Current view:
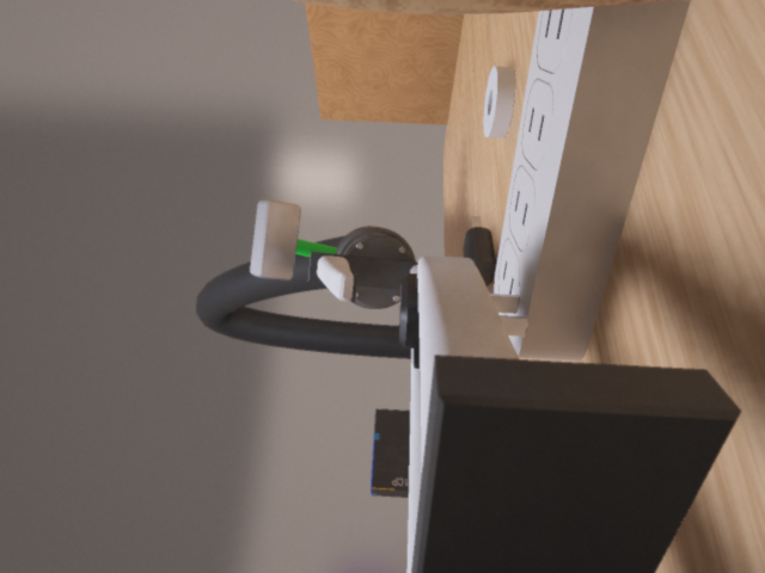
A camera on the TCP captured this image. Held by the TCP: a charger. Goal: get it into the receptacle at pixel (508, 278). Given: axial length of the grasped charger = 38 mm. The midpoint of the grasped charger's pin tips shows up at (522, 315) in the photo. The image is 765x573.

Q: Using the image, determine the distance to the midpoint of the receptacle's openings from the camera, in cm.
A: 18.2 cm
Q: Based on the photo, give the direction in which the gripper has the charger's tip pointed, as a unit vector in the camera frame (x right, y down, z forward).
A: [1.00, 0.05, -0.02]
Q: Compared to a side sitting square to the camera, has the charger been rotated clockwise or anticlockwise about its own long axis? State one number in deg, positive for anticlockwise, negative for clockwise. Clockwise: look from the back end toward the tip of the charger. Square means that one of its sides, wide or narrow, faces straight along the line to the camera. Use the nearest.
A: -32.3
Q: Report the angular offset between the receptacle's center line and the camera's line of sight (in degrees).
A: 76.8
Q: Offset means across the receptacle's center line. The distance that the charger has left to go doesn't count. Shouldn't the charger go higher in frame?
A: Yes
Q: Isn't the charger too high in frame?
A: No
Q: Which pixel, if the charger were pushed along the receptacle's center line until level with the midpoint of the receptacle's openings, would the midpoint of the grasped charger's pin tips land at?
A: (525, 315)
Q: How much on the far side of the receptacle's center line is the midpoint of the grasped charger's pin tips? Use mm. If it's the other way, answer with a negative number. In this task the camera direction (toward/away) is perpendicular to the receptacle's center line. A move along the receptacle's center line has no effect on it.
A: -25.8
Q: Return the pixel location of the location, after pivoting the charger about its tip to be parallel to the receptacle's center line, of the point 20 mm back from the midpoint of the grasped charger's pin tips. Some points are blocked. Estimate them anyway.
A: (458, 311)
